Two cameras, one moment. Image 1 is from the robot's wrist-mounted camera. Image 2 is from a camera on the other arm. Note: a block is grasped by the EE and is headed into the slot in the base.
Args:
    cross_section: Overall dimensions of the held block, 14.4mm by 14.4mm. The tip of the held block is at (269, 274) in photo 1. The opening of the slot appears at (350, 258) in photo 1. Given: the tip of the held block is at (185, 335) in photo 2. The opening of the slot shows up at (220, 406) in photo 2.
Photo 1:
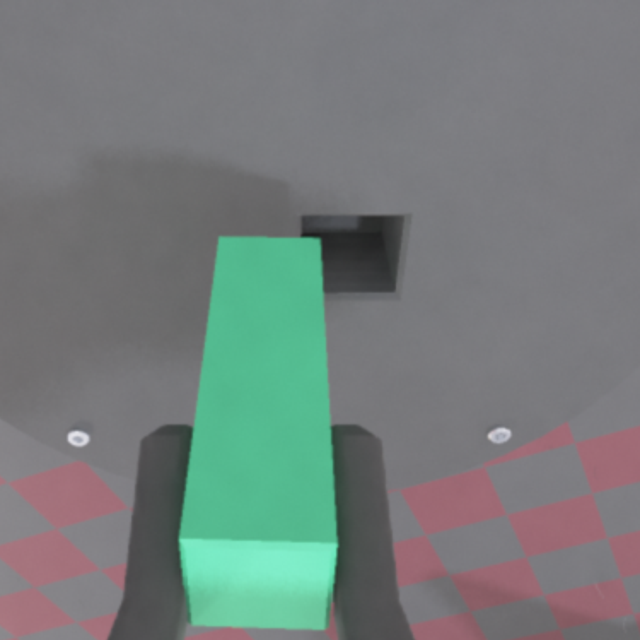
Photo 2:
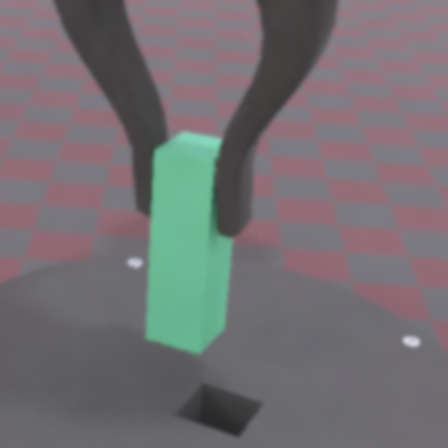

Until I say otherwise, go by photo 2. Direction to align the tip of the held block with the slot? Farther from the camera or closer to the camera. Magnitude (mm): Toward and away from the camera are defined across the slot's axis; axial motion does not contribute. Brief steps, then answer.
Photo 2: tip at (185, 335), slot at (220, 406)
Photo 1: tip at (269, 274), slot at (350, 258)
Let g be the gap along the axis, d the offset away from photo 2's camera, and s the offset to the right in photo 2
s ≈ -10.2 mm
In photo 2 it looks 16.3 mm out along the axis: 0.82 g + 0.57 d + 0.01 s = 16.3
In photo 1 it looks 0.6 mm out along the axis: 0.64 g - 0.76 d - 0.15 s = 0.6
Solving: g = 12.1 mm, d = 11.4 mm
So: 11.4 mm closer

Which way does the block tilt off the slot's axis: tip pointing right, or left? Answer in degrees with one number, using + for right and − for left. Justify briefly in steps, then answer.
Tip at (185, 335)
30 mm back along its center line: (192, 221)
If it were straight, that would be at (195, 224)
The difference has a component of 2.7 px left
At about 4.35 px/mm, that's 2.7 / 4.35 = 0.6 mm
Its rear end leans asin(0.6 / 30) = 1° that way, so its tip points right
So: 1

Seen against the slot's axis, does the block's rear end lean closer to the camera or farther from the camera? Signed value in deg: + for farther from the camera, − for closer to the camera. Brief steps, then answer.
Tip at (185, 335)
30 mm back along its center line: (192, 221)
If it were straight, that would be at (195, 224)
The difference has a component of 2.2 px farther from the camera
At about 1.85 px/mm, that's 2.2 / 1.85 = 1.2 mm
Its rear end leans asin(1.2 / 30) = 2° that way, so its tip points closer to the camera
So: 2

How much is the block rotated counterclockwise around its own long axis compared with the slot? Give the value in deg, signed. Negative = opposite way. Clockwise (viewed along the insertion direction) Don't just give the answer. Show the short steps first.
Across its tip, its midline runs from (161, 328) to (209, 342)
Matched to the slot, that would run from (161, 328) to (210, 342)
So it's rolled about 0°
So: 0
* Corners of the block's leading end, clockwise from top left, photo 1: (223, 237), (316, 239), (312, 310), (225, 308)
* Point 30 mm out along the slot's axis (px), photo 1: (372, 400)
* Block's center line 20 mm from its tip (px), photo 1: (265, 374)
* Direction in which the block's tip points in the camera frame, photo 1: [0.03, -0.56, 0.83]
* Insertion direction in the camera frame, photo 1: [0.00, -0.58, 0.81]
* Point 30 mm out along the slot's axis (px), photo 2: (232, 298)
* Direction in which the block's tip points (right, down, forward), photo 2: [-0.02, 0.86, 0.50]
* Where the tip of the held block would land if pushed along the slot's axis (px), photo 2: (181, 376)
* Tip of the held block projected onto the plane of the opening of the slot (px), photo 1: (268, 226)

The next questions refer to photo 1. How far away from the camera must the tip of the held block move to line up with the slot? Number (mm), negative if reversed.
8.2

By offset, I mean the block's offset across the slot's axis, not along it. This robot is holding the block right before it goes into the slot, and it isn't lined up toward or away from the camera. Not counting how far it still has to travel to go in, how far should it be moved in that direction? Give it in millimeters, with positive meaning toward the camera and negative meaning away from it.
-8.2 mm
